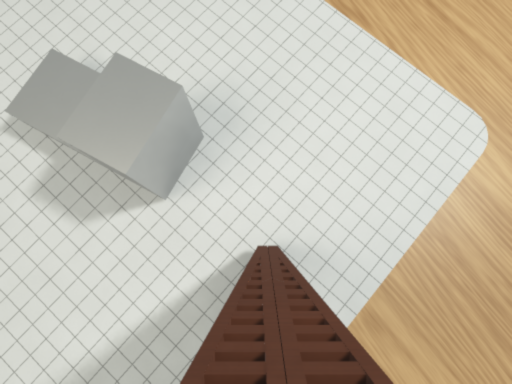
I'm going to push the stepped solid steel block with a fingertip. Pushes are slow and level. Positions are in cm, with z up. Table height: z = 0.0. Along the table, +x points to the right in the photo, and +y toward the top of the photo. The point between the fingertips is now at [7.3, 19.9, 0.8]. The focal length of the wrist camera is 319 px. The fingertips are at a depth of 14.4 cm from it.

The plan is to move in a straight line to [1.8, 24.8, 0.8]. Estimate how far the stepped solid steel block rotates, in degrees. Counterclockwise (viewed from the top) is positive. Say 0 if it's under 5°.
0
